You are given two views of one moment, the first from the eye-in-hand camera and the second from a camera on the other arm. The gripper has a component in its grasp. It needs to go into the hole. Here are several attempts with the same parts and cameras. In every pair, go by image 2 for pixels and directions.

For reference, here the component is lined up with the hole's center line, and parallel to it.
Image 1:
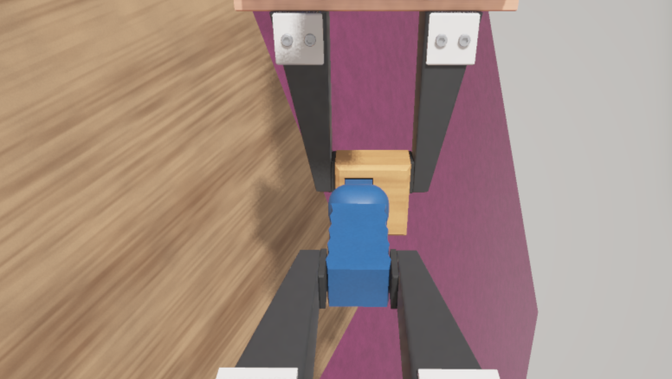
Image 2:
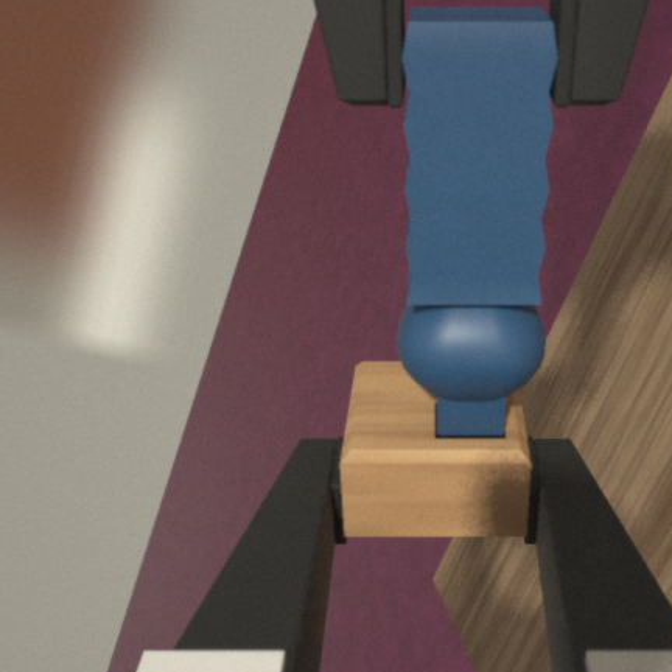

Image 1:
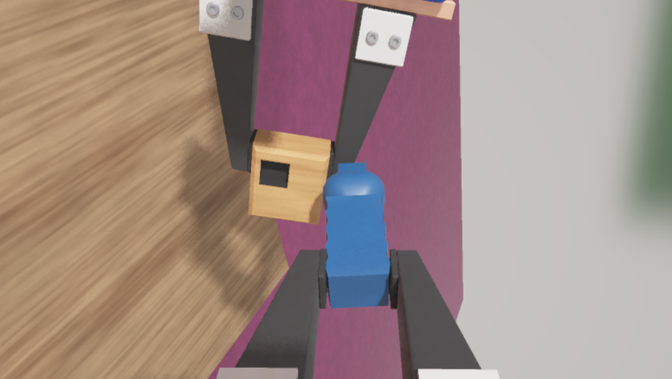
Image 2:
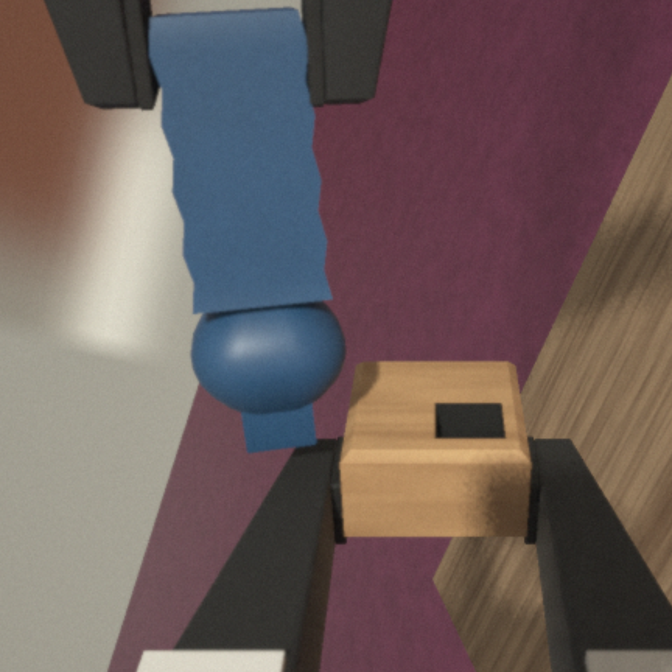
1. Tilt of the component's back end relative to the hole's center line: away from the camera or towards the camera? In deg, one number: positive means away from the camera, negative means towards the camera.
5

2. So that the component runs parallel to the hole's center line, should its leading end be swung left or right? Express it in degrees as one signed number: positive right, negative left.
-2

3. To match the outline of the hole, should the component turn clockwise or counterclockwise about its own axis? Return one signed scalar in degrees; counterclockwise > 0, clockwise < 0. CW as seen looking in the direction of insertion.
-12

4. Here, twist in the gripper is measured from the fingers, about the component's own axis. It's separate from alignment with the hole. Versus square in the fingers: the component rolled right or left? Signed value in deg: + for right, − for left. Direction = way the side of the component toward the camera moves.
2

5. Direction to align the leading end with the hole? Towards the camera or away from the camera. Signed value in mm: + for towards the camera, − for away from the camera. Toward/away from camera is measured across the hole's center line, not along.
-4
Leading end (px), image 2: [280, 434]
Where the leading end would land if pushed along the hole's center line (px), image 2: [280, 438]
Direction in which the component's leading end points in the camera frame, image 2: [0.04, 0.90, 0.44]

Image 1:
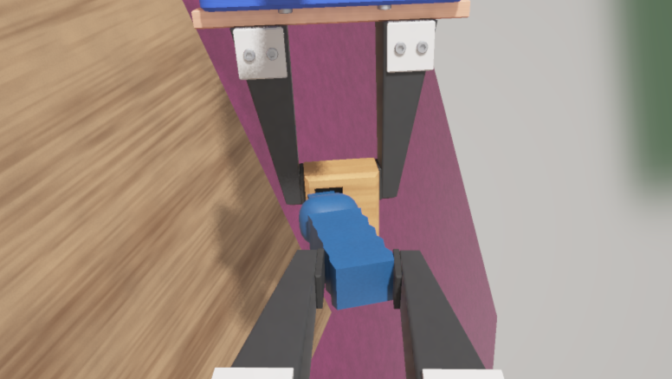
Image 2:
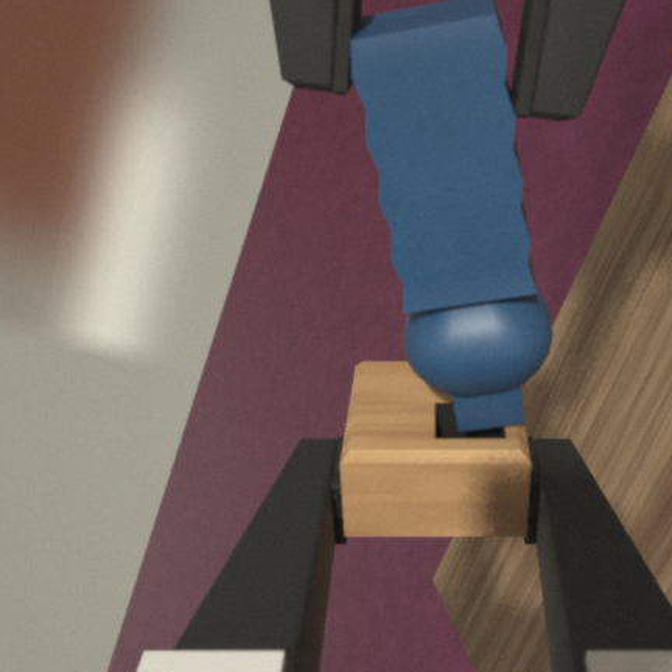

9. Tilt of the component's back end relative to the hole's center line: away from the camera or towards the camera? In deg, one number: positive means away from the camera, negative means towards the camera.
-4

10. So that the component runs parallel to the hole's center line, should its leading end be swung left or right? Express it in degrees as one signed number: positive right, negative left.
-10

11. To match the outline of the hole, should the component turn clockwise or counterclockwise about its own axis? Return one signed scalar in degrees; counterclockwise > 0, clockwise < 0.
1

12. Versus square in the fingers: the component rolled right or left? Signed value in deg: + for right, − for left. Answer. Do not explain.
1

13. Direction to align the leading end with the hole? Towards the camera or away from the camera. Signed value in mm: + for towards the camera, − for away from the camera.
1
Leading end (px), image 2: [490, 410]
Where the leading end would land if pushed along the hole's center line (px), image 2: [490, 417]
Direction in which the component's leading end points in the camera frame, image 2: [0.17, 0.82, 0.55]
